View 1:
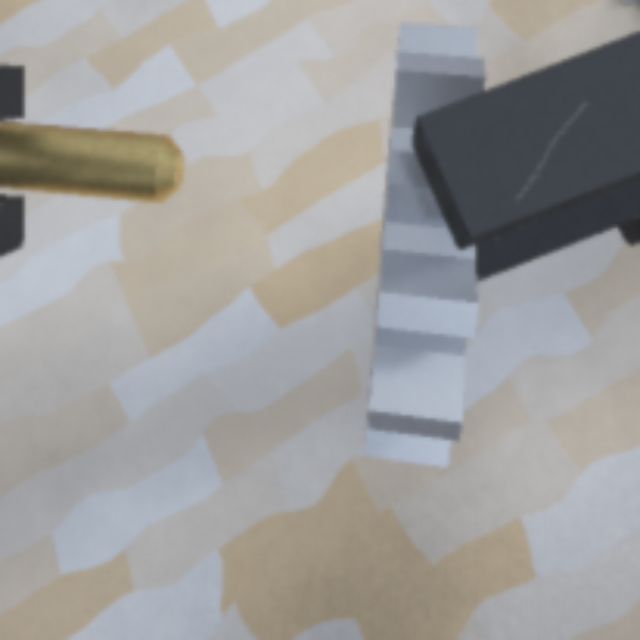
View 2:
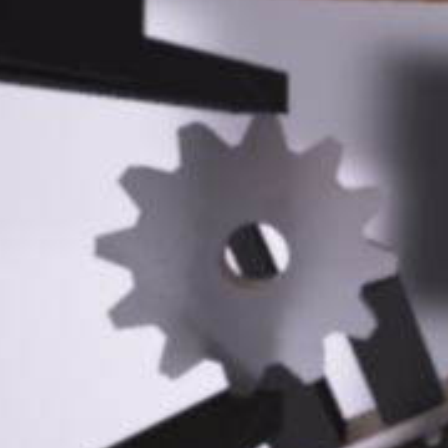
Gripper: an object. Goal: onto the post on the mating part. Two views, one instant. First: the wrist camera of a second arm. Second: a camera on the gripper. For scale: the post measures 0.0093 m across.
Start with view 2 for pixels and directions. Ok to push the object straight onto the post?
No. Shift the object 6.9 mm left and 12.6 mm up in the image. Then slide it straight on.
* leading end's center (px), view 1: (382, 229)
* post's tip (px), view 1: (179, 170)
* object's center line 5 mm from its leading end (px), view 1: (427, 233)
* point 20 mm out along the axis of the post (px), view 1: (327, 183)
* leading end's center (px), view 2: (258, 249)
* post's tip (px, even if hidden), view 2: (240, 175)
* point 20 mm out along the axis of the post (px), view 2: (223, 177)
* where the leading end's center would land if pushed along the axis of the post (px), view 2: (275, 233)
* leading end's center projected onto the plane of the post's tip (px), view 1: (148, 206)
